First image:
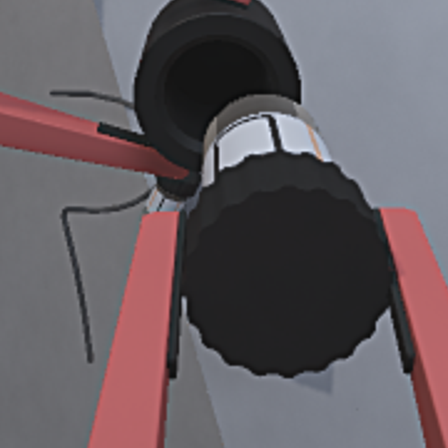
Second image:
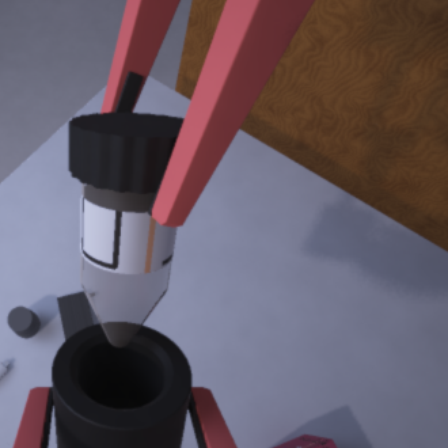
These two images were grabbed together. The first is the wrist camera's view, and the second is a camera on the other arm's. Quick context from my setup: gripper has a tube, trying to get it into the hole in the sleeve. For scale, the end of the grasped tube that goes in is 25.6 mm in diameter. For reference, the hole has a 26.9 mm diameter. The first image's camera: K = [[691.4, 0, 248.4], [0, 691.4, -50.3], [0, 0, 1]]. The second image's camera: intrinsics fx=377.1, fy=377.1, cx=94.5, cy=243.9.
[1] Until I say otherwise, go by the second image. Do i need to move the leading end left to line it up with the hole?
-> No
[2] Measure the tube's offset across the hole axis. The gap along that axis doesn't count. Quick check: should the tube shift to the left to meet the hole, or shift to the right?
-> It should shift to the right.
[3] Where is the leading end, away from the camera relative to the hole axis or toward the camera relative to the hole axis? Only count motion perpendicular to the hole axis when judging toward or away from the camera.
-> Away
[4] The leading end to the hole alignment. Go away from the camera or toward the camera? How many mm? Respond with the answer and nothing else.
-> Toward, 9.4 mm
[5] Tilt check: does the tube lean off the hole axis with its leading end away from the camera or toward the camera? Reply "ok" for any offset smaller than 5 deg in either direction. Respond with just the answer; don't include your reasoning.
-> ok
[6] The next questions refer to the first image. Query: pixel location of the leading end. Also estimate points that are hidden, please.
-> (254, 108)
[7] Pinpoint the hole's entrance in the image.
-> (217, 95)
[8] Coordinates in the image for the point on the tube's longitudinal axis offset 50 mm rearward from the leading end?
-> (276, 221)
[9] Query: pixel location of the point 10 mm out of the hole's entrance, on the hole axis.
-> (218, 110)
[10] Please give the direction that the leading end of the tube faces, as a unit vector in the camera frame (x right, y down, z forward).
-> [-0.07, -0.17, 0.98]
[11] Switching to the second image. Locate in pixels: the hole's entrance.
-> (121, 366)
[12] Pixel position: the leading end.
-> (119, 340)
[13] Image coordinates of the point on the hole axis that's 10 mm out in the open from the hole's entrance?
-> (122, 341)
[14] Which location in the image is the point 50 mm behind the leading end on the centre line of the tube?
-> (131, 191)
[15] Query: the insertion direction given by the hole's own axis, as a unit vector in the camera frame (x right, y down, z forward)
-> [0.00, 0.88, 0.48]
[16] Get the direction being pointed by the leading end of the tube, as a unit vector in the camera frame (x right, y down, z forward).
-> [-0.03, 0.88, 0.47]
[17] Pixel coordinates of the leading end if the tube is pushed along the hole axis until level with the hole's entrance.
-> (119, 343)
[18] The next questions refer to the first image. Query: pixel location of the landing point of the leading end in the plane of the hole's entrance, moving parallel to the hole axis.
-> (254, 106)
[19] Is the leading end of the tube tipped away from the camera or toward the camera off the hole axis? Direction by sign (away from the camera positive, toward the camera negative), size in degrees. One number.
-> -2
